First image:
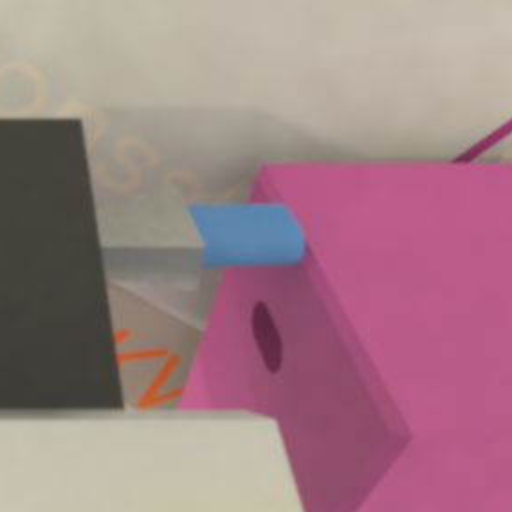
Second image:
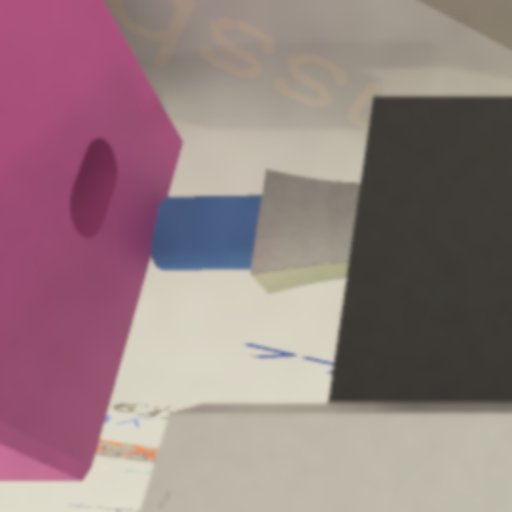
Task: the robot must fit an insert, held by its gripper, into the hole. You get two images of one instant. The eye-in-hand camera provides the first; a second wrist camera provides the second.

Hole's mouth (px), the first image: (266, 336)
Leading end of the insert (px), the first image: (288, 232)
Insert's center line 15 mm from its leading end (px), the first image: (145, 237)
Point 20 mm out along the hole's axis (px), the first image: (91, 336)
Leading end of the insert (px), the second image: (163, 233)
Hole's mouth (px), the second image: (94, 187)
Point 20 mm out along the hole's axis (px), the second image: (330, 188)
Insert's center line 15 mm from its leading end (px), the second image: (308, 230)
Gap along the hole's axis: 0.2 mm
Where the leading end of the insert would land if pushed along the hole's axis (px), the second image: (161, 233)
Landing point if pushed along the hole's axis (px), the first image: (291, 232)

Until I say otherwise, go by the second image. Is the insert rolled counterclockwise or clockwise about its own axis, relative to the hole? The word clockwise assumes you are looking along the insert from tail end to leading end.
Counterclockwise

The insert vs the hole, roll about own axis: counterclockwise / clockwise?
Counterclockwise

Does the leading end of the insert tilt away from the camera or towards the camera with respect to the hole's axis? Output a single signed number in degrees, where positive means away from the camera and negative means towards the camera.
+2

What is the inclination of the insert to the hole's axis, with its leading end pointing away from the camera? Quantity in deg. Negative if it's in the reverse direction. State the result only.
+2

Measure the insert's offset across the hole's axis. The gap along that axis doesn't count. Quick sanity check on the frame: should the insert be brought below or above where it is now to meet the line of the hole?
Above

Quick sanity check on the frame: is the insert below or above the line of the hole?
Below

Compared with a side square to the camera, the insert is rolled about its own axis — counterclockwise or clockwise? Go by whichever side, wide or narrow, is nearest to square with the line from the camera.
Clockwise

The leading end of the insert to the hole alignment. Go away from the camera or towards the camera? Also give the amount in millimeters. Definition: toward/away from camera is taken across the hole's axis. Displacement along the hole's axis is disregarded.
Towards, 12.6 mm

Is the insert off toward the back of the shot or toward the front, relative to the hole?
Toward the back

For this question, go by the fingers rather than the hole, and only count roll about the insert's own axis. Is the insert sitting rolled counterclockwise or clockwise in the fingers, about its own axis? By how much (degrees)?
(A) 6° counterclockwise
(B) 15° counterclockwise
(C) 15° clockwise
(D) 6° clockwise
B
